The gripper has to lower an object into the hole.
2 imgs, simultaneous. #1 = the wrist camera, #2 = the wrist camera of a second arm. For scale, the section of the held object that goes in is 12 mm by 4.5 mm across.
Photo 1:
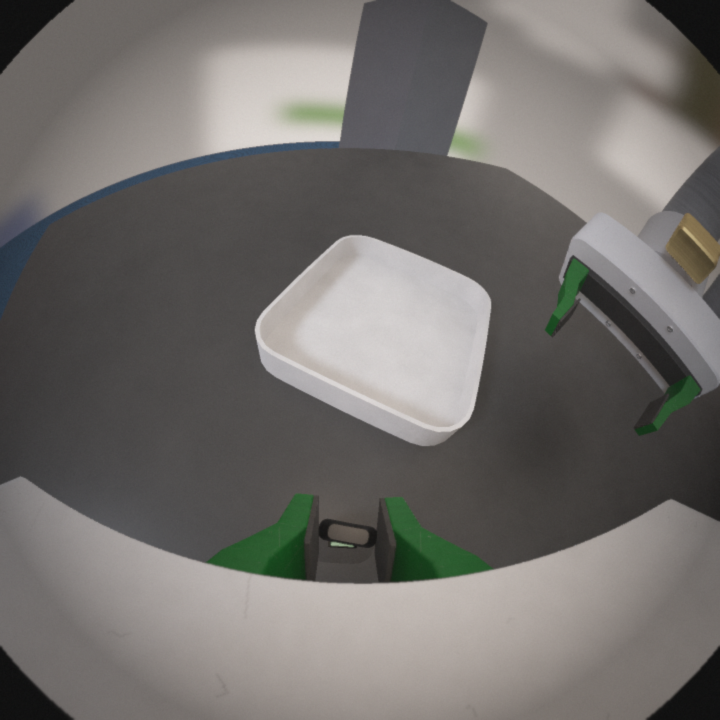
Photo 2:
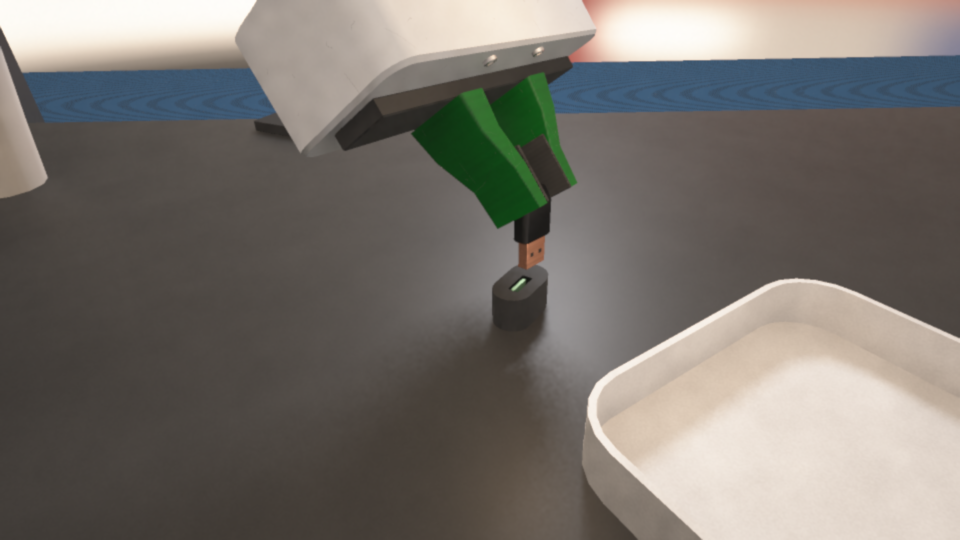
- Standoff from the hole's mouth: 11.6 mm
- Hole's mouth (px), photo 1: (342, 542)
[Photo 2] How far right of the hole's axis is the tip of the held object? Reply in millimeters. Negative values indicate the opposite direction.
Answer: 4.3
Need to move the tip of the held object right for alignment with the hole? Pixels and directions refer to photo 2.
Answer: No
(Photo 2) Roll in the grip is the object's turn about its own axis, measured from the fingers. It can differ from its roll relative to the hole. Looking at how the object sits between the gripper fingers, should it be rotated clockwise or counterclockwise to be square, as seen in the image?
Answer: Counterclockwise
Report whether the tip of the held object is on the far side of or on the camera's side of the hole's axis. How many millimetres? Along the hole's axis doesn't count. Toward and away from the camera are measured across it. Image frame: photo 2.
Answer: Camera's side, 2.3 mm
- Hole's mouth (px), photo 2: (520, 283)
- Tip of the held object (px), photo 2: (531, 263)
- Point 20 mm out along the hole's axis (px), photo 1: (348, 543)
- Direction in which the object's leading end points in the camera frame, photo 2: [0.01, 0.89, 0.46]
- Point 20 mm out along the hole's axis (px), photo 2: (521, 242)
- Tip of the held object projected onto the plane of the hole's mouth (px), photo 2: (530, 286)
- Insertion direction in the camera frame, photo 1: [-0.15, 0.57, 0.80]
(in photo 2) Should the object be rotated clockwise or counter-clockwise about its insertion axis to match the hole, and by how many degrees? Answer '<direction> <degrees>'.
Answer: counter-clockwise 8
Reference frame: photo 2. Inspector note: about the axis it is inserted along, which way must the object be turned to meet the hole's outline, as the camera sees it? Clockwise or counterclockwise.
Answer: counterclockwise
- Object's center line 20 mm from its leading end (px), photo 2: (532, 218)
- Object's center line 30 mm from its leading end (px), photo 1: (348, 534)
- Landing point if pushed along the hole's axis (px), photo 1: (343, 531)
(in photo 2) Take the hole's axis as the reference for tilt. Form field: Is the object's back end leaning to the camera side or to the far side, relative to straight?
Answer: The back end leans 6° to the far side.
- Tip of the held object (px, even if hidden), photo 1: (346, 531)
